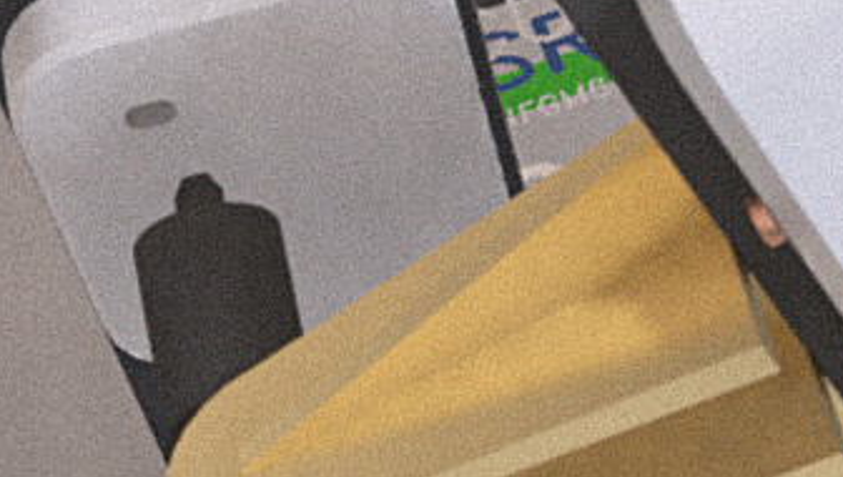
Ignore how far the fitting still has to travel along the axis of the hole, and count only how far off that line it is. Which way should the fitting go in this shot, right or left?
It should go left.
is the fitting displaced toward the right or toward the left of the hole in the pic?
toward the right
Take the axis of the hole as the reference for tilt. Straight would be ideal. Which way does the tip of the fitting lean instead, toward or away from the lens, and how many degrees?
Toward the lens, 8°
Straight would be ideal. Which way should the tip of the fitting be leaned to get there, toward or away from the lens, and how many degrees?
Away from the lens, 8°
